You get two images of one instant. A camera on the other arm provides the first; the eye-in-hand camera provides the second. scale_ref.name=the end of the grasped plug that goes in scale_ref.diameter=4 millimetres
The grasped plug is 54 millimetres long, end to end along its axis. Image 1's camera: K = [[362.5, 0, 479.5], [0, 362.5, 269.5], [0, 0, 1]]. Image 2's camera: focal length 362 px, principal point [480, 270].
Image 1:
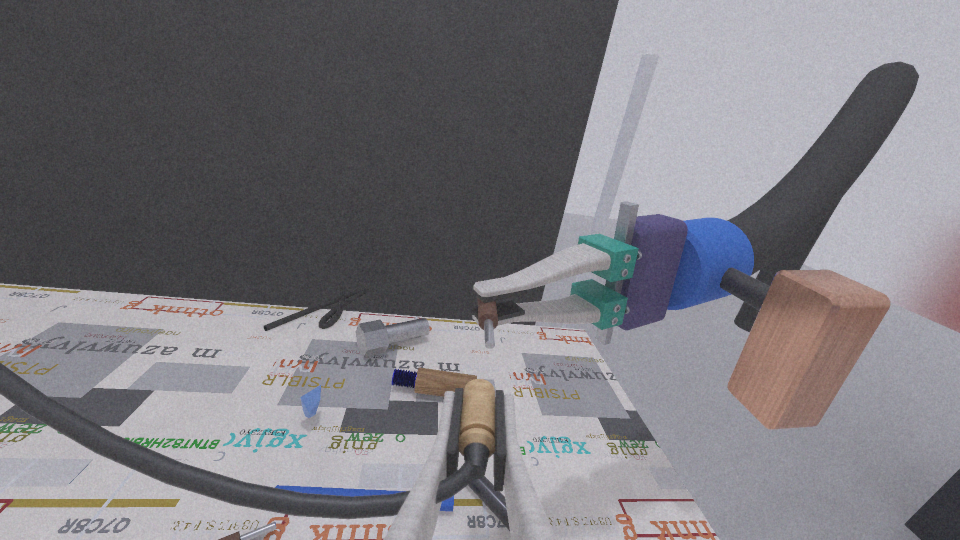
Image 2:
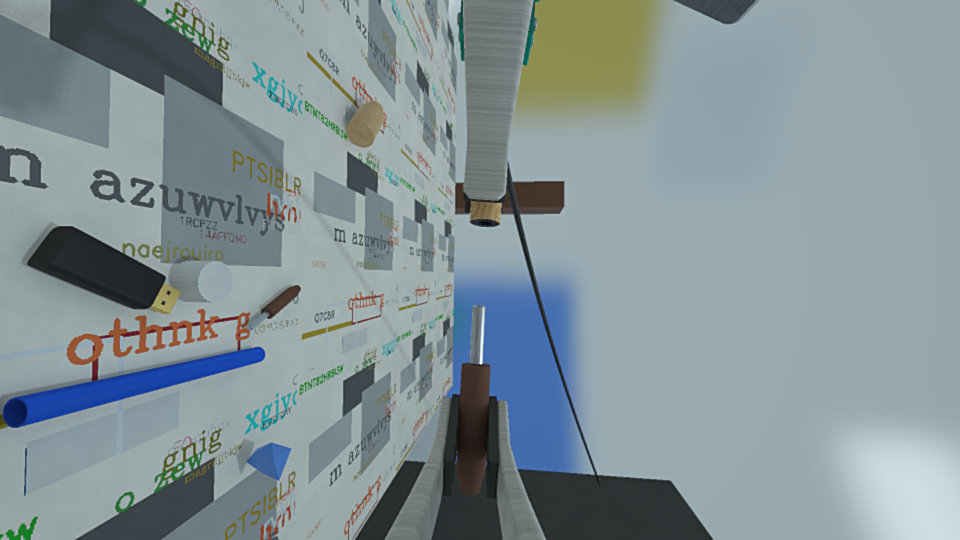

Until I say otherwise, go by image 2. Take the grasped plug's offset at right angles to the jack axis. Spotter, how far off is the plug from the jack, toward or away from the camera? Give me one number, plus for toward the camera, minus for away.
+3 mm

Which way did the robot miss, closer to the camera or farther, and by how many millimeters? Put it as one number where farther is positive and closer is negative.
-3 mm

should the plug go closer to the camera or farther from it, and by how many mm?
farther from the camera, 3 mm

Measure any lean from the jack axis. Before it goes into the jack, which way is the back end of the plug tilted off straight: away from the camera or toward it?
The back end is tilted 3° away from the camera.

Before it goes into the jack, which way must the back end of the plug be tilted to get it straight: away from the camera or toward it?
The back end must be tilted 3° toward the camera.
